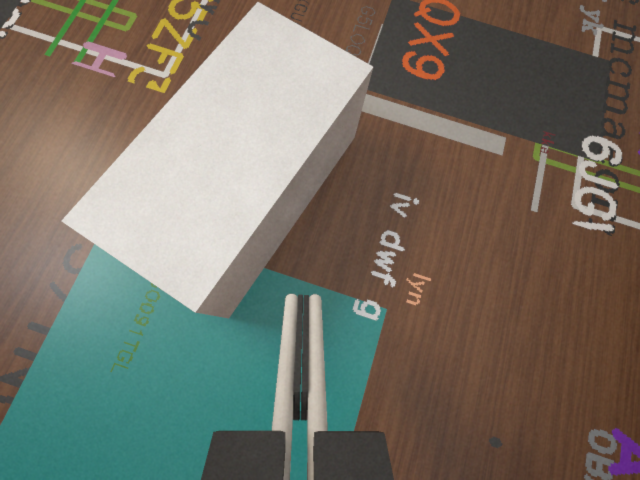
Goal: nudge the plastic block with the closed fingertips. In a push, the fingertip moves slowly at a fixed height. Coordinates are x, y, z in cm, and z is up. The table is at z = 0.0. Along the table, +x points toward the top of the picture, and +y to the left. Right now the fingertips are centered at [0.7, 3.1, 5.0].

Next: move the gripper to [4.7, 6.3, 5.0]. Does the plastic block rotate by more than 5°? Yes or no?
Yes

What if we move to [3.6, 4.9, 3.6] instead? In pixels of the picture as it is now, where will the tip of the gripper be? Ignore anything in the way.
[261, 239]

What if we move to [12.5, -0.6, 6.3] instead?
[399, 12]

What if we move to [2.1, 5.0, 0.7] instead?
[264, 284]

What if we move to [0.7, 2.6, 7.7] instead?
[324, 300]
